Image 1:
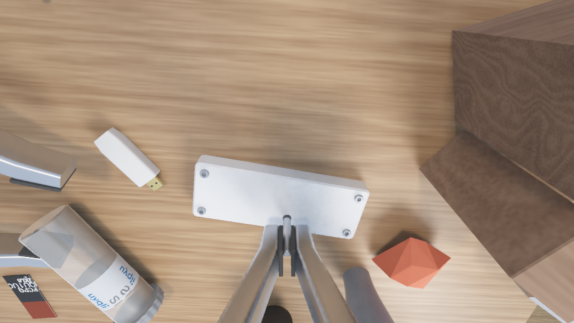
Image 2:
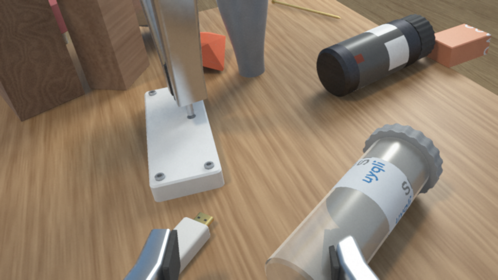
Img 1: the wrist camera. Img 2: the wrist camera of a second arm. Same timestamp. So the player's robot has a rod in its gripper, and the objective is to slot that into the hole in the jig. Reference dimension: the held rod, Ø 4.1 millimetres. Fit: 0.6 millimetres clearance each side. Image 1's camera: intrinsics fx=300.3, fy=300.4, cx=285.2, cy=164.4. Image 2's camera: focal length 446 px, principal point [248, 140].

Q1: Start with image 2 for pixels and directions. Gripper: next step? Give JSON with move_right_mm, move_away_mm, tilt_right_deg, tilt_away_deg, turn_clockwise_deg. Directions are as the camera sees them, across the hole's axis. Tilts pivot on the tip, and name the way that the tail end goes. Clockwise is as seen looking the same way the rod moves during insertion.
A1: {"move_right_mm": 0.0, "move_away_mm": 0.1, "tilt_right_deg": 0, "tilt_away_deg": 0, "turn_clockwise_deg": 0}
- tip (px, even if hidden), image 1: [286, 219]
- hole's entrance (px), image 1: [287, 218]
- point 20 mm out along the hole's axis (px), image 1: [287, 242]
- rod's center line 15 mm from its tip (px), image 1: [286, 237]
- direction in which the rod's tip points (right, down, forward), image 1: [0.00, -0.46, 0.89]
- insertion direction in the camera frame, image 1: [0.00, -0.46, 0.89]
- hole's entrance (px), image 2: [191, 116]
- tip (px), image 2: [191, 114]
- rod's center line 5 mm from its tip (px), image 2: [189, 107]
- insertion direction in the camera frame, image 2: [0.12, 0.80, 0.59]
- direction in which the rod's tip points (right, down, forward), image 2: [0.11, 0.80, 0.59]
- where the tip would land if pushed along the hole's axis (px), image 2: [191, 116]
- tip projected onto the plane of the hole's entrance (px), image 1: [286, 218]
